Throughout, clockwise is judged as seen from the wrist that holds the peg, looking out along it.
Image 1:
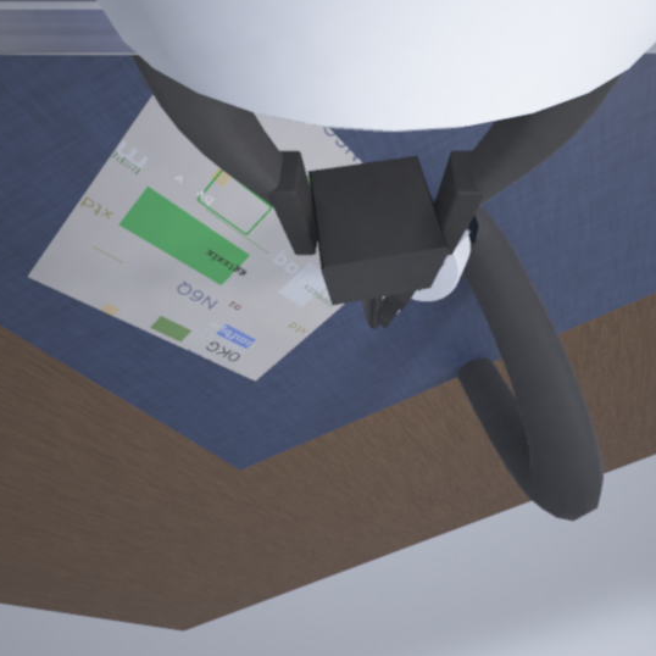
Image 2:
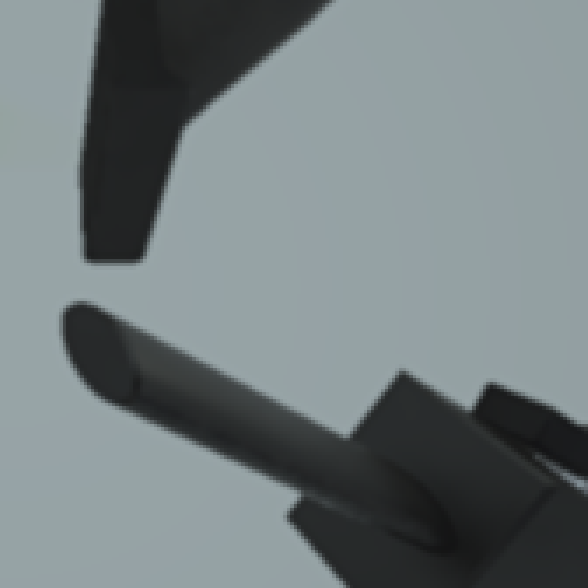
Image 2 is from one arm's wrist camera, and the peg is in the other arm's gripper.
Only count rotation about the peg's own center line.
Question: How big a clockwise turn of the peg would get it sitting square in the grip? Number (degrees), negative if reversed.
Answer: 11

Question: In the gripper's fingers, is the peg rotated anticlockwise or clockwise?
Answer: anticlockwise
